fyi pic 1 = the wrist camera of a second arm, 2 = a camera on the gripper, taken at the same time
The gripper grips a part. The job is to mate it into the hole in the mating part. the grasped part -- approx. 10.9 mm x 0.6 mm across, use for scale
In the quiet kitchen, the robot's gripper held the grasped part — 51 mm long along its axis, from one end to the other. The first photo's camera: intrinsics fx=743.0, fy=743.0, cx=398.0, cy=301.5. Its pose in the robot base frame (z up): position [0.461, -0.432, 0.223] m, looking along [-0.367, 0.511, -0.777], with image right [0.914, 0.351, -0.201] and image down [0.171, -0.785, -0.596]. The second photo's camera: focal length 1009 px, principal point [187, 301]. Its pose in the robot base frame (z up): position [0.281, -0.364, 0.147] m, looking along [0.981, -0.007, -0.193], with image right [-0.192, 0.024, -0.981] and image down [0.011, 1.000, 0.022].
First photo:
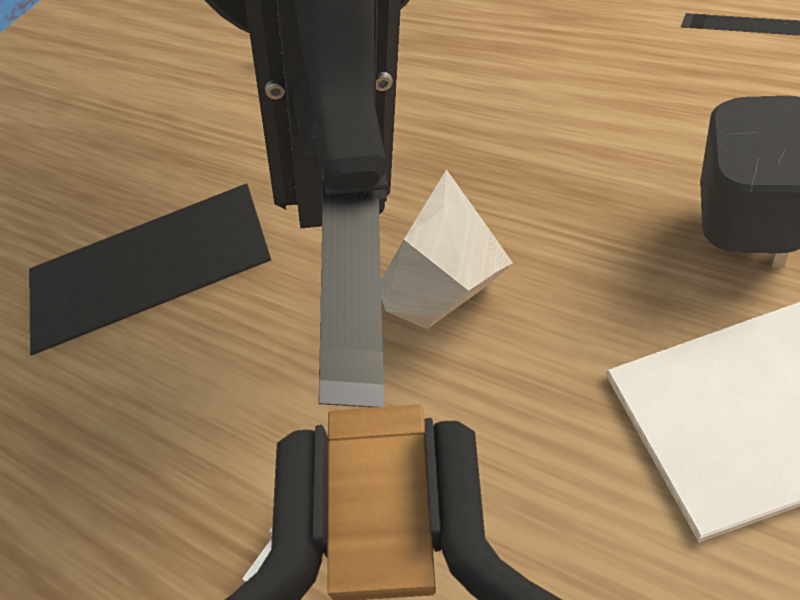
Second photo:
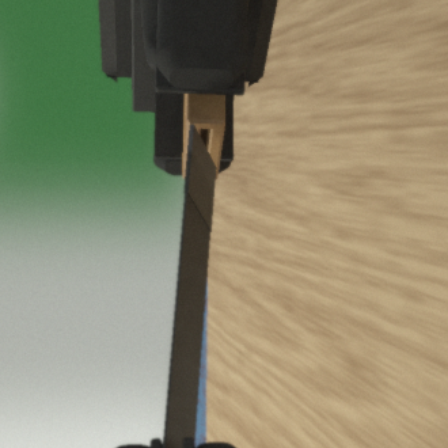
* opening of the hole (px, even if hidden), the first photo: [376, 412]
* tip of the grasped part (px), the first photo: [351, 405]
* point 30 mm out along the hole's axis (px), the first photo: [371, 262]
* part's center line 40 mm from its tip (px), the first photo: [351, 206]
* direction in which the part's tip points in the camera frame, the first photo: [0.03, 0.88, -0.47]
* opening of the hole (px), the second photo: [203, 153]
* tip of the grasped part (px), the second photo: [203, 146]
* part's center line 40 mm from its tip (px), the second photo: [179, 438]
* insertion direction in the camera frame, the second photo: [0.01, -0.92, 0.40]
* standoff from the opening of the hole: 1 mm
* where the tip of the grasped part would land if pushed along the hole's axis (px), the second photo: [203, 137]
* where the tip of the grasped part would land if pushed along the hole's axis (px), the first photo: [351, 413]
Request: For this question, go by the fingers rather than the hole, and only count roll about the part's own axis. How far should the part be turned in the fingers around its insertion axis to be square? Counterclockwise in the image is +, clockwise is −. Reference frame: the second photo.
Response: -12°
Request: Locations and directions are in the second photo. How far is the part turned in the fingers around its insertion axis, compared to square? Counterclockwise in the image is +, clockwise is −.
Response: 12°
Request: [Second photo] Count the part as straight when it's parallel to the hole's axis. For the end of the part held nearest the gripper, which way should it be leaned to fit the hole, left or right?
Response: right
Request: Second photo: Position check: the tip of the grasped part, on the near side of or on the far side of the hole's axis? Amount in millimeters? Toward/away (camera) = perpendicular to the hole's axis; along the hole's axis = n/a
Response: near side, 4 mm
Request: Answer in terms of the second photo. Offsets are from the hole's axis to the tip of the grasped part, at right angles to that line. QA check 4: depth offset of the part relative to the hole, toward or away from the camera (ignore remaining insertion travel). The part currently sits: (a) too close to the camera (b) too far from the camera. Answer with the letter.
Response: a
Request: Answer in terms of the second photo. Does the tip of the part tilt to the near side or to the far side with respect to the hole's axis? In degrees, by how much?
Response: near side, 1°
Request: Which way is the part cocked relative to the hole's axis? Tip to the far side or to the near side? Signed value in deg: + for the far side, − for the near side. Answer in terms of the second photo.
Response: -1
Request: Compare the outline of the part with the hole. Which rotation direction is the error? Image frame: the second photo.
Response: Counterclockwise
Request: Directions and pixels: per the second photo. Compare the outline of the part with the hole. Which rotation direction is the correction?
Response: Clockwise
